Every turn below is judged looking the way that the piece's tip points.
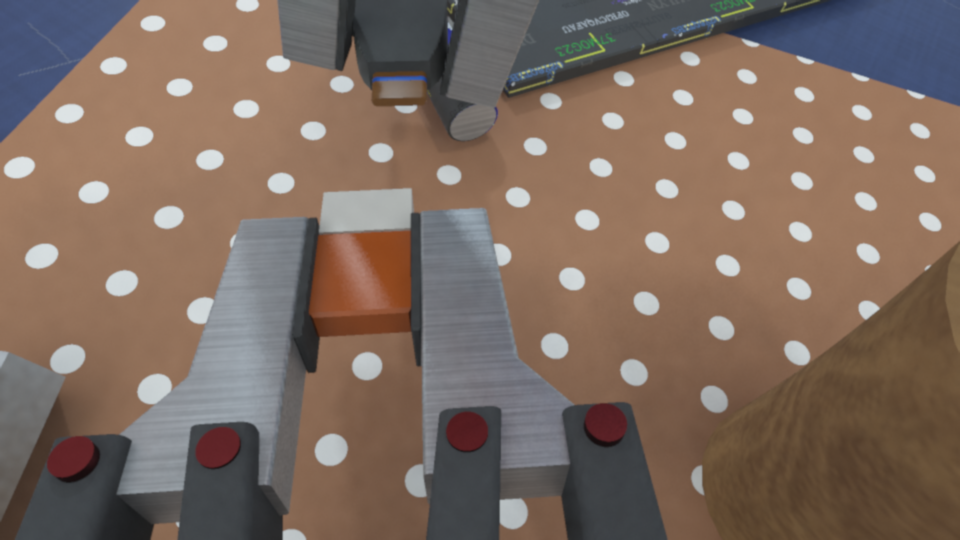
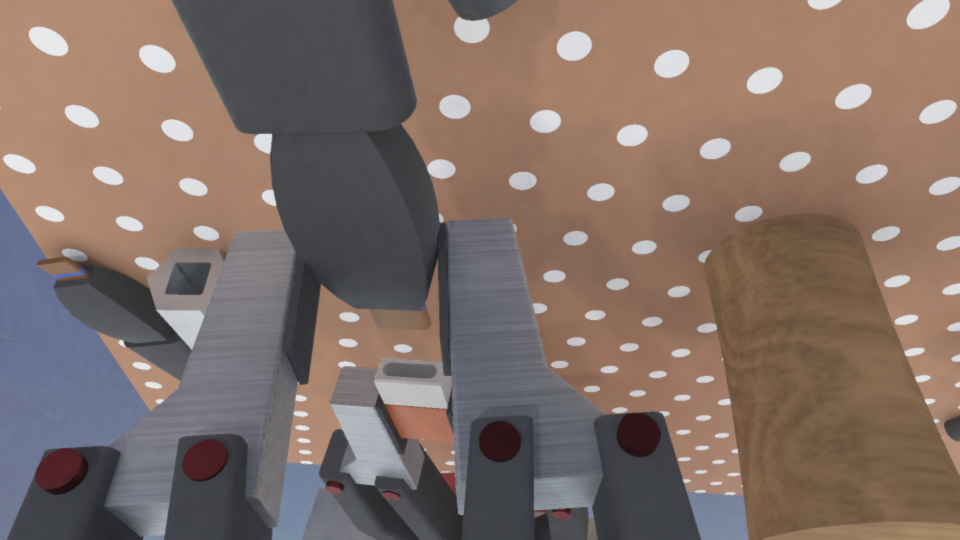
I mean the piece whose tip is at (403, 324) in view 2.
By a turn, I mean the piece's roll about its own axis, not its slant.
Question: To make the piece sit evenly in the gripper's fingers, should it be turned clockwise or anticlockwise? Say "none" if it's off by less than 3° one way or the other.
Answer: Anticlockwise
